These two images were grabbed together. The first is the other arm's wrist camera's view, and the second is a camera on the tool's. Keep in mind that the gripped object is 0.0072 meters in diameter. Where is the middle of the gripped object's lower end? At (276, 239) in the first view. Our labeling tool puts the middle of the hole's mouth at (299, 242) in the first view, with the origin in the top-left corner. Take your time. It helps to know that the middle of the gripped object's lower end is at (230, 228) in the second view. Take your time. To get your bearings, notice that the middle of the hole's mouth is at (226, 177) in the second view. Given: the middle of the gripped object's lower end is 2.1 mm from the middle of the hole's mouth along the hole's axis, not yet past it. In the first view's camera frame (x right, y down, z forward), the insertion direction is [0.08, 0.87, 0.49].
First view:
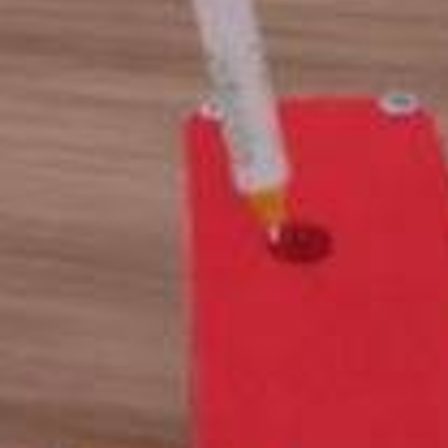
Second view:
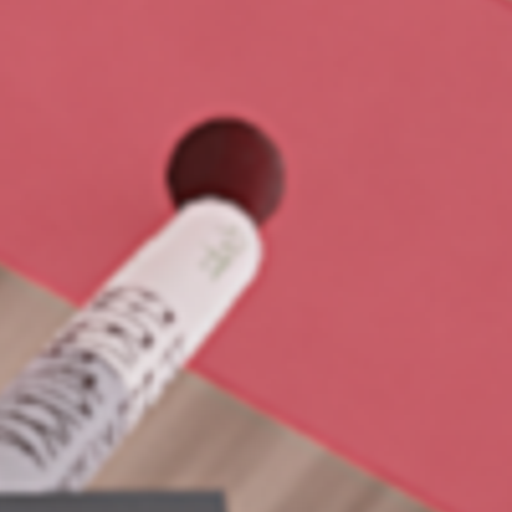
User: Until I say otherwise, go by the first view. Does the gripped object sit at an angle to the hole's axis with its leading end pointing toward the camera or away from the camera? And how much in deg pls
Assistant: toward, 11°
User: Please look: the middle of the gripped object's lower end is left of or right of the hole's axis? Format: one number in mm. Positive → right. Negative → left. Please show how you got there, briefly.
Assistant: Leading end at (276, 239), hole at (299, 242)
Gap along the axis ≈ 2.1 mm
Pushed straight in, it lands at (276, 251)
Its miss has a component of 22.9 px left
Scale that way ≈ 7.28 px/mm
Offset = 22.9 / 7.28 = 3.1 mm
Final answer: -3.1
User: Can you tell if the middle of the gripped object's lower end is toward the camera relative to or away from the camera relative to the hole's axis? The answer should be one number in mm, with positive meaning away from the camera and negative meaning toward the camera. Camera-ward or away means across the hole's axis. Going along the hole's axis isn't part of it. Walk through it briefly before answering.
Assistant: Leading end at (276, 239), hole at (299, 242)
Gap along the axis ≈ 2.1 mm
Pushed straight in, it lands at (276, 251)
Its miss has a component of 9.9 px toward the camera
Scale that way ≈ 4.33 px/mm
Offset = 9.9 / 4.33 = 2.3 mm
Final answer: -2.3
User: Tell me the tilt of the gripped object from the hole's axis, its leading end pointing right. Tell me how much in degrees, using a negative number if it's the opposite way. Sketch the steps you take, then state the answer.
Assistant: Leading end at (276, 239)
30 mm back along its center line: (230, 37)
If it were straight, that would be at (279, 51)
The difference has a component of 49.7 px left
At about 7.72 px/mm, that's 49.7 / 7.72 = 6.4 mm
Its tail end leans asin(6.4 / 30) = 12° that way, so its leading end points right
Final answer: 12
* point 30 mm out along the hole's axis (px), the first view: (303, 57)
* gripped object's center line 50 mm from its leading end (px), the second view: (110, 362)
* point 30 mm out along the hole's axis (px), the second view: (280, 218)
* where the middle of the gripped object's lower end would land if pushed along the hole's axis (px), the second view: (227, 225)
